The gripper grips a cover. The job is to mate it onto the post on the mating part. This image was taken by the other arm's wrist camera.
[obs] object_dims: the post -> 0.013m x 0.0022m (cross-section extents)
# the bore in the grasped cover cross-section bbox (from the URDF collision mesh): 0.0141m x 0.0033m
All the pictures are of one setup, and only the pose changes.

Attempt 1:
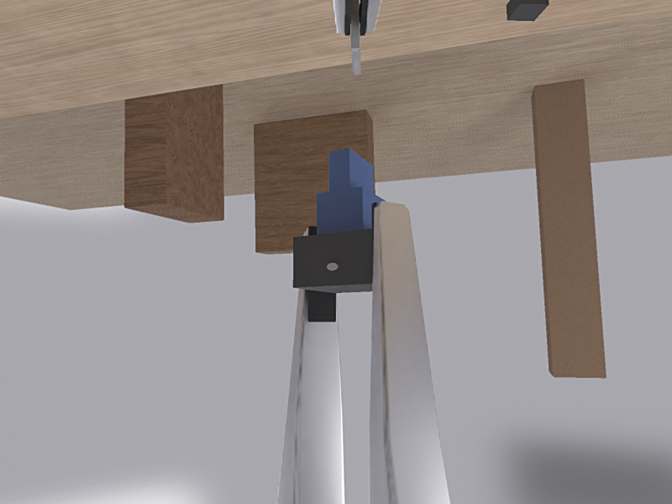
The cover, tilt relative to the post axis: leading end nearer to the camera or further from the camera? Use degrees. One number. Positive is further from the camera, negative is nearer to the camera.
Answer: 0
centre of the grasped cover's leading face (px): (351, 158)
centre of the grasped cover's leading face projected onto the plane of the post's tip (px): (350, 96)
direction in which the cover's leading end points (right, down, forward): [-0.01, -0.99, 0.15]

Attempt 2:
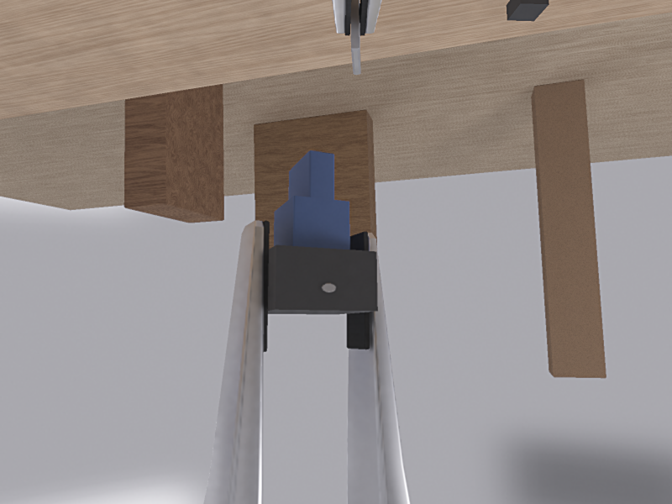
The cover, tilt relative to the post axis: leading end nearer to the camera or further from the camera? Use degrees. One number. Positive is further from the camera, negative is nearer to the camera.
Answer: 0
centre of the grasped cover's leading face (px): (310, 162)
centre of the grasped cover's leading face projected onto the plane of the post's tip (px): (310, 66)
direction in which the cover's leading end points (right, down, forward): [0.00, -0.99, 0.16]
